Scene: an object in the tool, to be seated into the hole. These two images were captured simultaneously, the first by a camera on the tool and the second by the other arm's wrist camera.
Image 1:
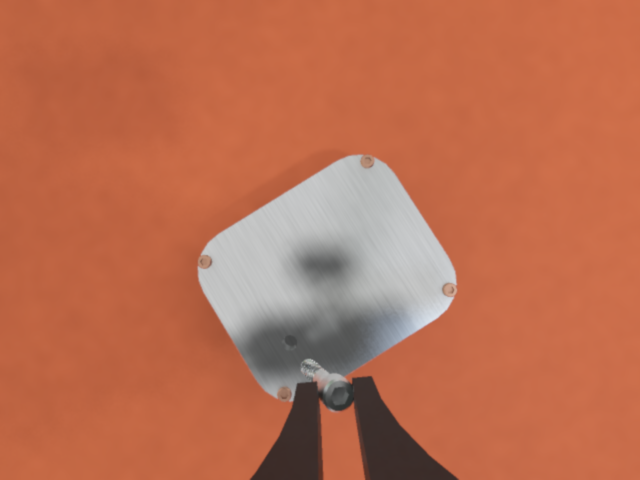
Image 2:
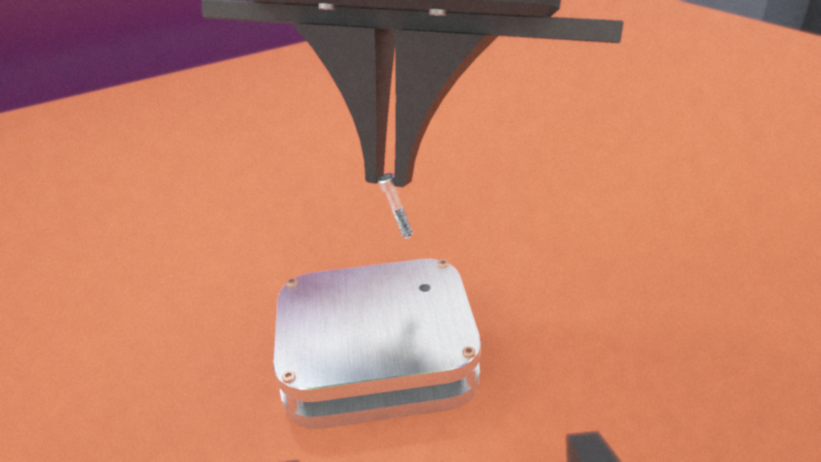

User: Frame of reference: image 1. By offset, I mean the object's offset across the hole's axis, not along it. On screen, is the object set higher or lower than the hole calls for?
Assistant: lower
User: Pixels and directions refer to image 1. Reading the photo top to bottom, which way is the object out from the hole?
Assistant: Toward the bottom
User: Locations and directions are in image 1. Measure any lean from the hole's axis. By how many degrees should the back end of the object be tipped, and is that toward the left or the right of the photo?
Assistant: 16°, toward the left.
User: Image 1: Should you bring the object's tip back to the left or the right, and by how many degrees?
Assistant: The right, 16°
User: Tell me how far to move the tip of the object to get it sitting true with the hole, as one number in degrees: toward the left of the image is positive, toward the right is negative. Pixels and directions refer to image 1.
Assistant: -16°
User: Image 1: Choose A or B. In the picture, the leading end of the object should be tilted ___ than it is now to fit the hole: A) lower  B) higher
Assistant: B
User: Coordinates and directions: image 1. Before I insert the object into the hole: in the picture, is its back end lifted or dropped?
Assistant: Lifted
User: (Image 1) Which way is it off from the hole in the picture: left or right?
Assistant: Right
